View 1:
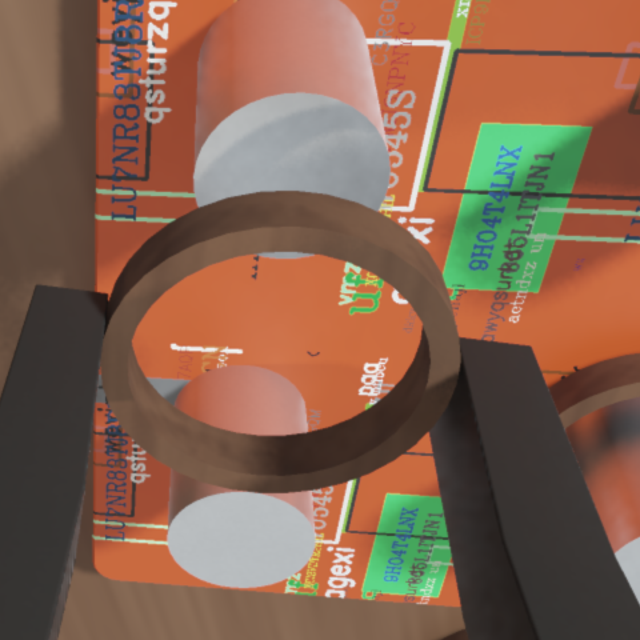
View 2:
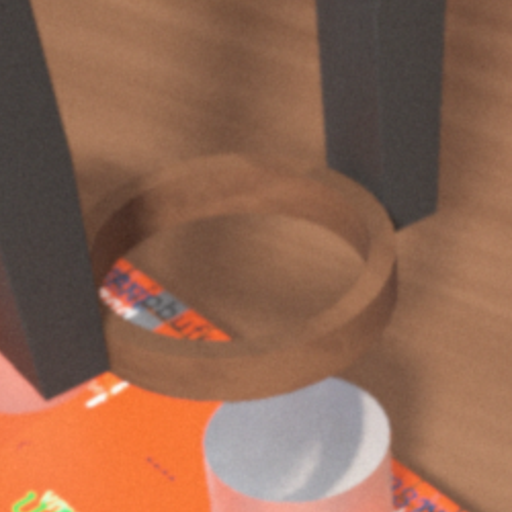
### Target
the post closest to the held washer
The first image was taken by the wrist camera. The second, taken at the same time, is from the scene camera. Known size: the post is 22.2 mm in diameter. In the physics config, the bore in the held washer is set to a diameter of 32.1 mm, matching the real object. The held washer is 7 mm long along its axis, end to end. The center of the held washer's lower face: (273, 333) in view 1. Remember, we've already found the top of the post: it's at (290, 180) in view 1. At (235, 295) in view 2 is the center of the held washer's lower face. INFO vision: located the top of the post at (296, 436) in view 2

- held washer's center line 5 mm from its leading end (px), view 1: (274, 362)
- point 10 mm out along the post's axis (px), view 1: (294, 229)
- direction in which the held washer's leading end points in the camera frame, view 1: [0.12, -0.67, 0.73]
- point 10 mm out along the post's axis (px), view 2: (290, 374)
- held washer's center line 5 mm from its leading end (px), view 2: (232, 261)
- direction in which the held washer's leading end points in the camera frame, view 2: [-0.01, 0.74, 0.67]
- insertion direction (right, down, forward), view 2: [-0.01, 0.74, 0.67]
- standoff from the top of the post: 0.0148 m
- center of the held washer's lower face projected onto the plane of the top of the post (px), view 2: (246, 388)
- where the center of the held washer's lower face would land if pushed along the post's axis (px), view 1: (269, 256)
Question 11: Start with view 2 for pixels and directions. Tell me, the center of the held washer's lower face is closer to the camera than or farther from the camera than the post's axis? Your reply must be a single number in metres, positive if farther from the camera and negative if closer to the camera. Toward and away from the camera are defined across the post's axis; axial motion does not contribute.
0.0095
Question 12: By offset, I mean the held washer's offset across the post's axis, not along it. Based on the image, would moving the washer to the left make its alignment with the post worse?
Yes
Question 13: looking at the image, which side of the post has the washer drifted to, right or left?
left
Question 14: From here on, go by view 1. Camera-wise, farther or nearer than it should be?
Farther
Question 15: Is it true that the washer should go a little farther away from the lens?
No
